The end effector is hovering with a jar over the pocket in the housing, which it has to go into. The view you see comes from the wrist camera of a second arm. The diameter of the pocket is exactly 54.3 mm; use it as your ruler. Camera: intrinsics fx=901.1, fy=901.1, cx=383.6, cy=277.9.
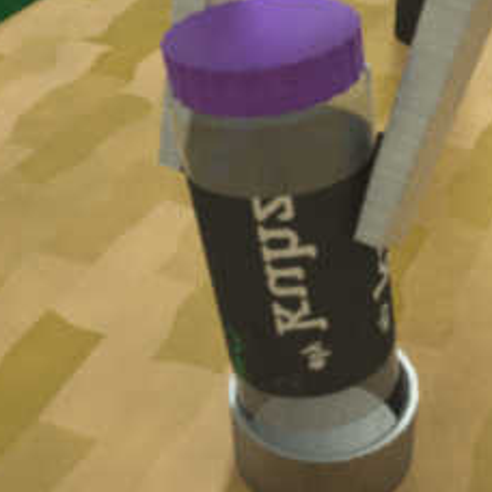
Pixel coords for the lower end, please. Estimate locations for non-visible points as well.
[318, 376]
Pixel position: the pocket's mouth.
[323, 386]
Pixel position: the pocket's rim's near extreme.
[324, 451]
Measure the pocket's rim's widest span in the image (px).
163 px
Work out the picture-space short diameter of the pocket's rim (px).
120 px
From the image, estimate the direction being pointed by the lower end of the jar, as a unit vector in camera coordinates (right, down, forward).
[0.08, 0.80, 0.59]
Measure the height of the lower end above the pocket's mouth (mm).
4.6 mm
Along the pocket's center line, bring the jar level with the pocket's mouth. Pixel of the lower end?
[318, 386]
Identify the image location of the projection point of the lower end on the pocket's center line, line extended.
[323, 377]
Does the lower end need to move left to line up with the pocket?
no
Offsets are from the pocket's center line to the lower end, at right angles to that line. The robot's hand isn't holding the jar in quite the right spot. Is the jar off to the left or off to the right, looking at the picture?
It's off to the left.
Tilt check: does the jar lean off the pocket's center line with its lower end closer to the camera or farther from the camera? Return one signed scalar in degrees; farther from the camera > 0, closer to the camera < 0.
-4
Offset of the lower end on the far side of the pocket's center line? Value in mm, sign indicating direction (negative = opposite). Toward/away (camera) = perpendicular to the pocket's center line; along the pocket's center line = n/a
+0.3
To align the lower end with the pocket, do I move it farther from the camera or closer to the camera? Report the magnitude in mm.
closer, 0.3 mm
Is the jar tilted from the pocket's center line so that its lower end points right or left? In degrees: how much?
right, 7°
